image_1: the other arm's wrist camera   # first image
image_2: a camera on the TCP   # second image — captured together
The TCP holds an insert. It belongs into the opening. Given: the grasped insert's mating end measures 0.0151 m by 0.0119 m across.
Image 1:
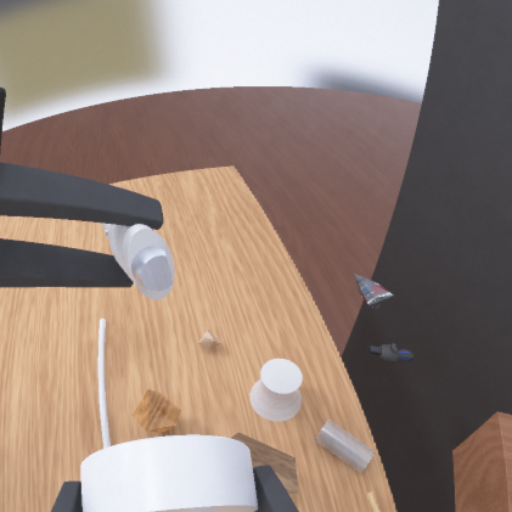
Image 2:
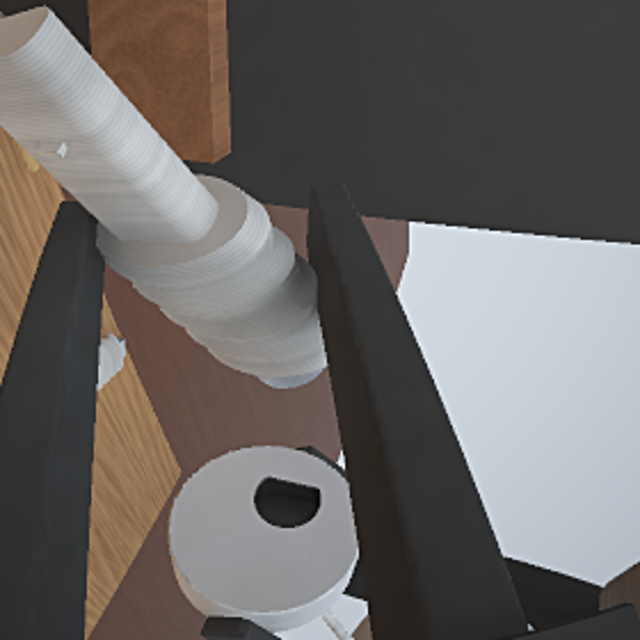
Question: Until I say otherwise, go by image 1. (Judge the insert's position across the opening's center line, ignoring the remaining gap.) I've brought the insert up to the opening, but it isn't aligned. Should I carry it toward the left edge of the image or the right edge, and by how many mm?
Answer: The right edge, 4 mm

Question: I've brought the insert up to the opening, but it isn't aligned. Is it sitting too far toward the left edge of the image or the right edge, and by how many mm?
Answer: The left edge, 4 mm

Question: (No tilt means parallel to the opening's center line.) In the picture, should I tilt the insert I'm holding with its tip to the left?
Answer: Yes

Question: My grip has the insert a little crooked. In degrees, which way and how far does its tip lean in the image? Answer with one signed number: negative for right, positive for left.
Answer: -17°

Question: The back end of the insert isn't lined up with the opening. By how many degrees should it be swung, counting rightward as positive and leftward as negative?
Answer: +17°

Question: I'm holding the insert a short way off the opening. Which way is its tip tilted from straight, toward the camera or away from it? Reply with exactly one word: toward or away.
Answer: toward

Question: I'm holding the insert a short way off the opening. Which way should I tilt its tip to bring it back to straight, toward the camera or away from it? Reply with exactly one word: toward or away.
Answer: away

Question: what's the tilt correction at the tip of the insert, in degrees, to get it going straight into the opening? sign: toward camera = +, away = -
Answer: -24°
